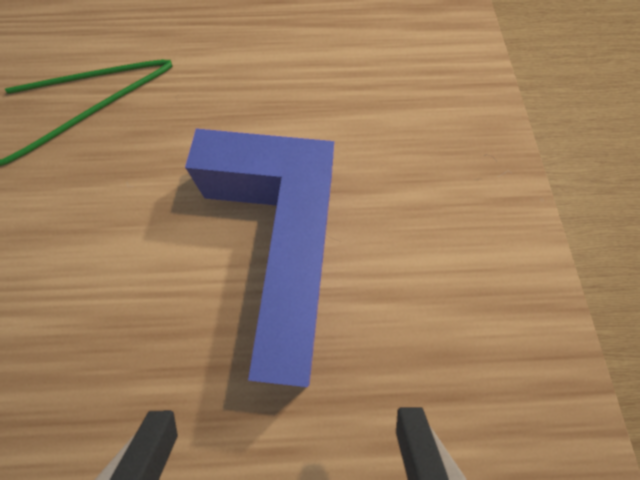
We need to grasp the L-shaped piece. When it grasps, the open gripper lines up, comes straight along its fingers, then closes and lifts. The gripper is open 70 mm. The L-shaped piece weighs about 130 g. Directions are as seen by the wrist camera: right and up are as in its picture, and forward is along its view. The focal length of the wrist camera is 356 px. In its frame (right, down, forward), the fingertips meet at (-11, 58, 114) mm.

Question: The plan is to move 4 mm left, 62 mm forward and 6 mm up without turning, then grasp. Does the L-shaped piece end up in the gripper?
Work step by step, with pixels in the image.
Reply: Open fingertips: (218, 345) and (360, 344)
Their height above the table: 8 mm
Way in: clear.
The fingers overlap it by 32 mm from their tips.
Width at the pads: 26 mm
Once gripped, the pads press on it head-on.
Weight: about 130 g
Center of mass: (281, 229)
The pads can hold that.
Answer: Yes

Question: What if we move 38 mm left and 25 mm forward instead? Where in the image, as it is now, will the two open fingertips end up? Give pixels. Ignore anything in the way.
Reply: (105, 390) and (285, 387)

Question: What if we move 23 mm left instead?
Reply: (104, 423) and (324, 420)
